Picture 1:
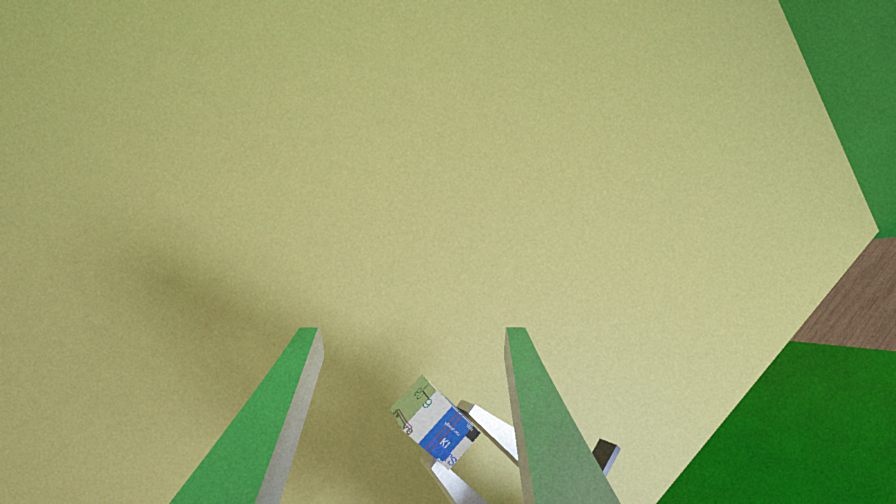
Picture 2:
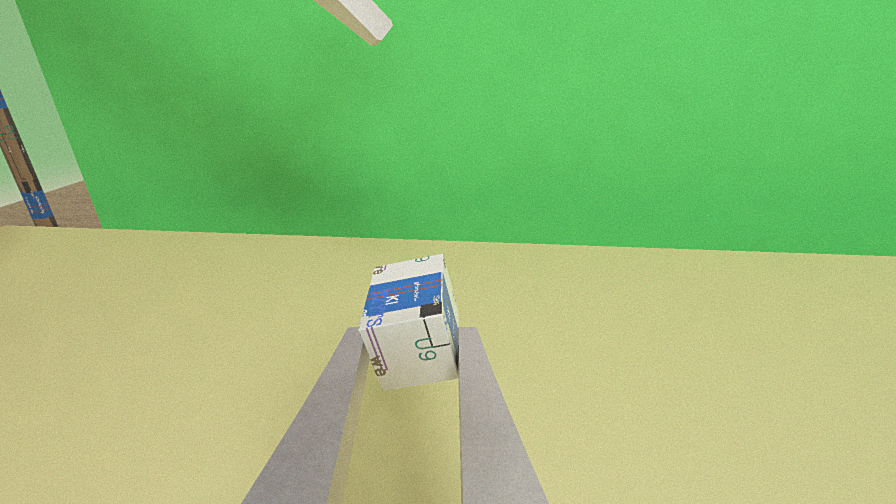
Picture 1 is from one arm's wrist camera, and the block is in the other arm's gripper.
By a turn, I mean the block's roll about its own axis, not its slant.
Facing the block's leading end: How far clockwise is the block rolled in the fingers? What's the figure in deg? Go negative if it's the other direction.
12.7

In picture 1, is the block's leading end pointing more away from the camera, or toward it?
Toward

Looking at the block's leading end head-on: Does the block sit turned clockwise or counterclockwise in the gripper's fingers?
Clockwise

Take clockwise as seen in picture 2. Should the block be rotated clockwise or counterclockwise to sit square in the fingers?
Clockwise
